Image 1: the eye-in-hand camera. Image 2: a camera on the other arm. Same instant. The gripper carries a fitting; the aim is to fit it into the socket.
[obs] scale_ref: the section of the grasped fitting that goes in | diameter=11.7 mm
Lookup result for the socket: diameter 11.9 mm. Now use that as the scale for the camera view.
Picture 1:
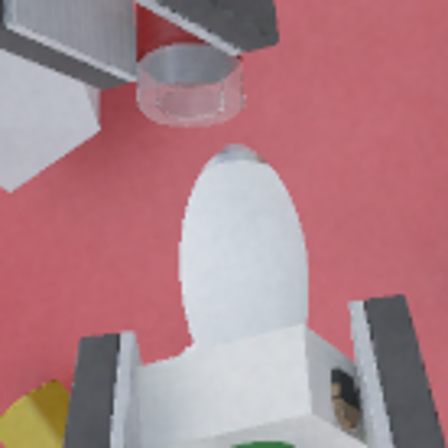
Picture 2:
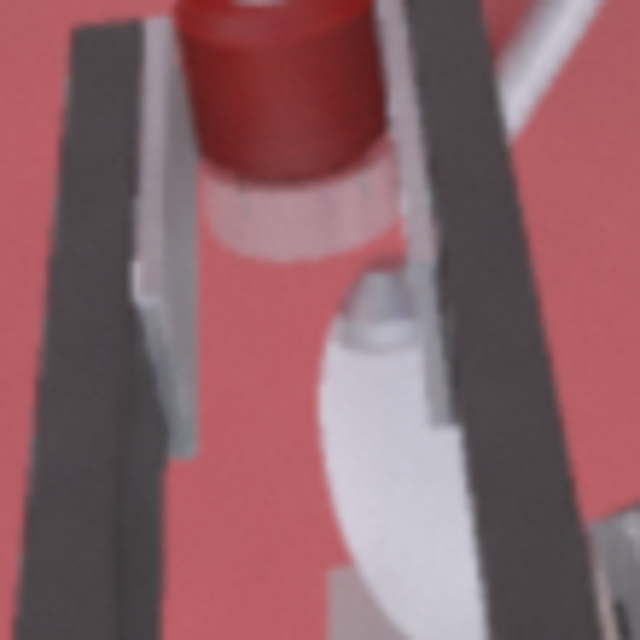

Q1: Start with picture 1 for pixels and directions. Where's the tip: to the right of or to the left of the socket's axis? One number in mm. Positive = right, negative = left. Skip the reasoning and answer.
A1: 7.4
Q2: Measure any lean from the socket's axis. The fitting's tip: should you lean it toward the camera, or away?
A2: toward
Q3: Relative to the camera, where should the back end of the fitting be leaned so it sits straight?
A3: Away from the camera
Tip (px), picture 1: (235, 150)
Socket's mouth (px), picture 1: (191, 104)
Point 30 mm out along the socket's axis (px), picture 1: (197, 265)
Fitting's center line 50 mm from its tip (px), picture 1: (256, 423)
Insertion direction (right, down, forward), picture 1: [-0.06, -0.95, 0.30]
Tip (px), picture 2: (386, 263)
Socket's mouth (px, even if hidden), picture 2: (307, 207)
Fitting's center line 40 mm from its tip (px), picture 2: (465, 603)
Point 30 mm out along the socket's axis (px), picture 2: (347, 461)
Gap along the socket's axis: 9.3 mm
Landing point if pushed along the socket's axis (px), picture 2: (375, 182)
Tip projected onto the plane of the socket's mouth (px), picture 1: (232, 102)
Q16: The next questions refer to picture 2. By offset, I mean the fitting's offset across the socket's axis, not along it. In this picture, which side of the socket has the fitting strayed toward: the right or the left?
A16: It has strayed toward the right.
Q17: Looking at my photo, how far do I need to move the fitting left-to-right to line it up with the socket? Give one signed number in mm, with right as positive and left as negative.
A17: -6.8 mm
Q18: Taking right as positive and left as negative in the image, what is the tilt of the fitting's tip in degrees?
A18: -4.4°
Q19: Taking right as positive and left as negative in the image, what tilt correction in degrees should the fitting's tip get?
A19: 4.4°
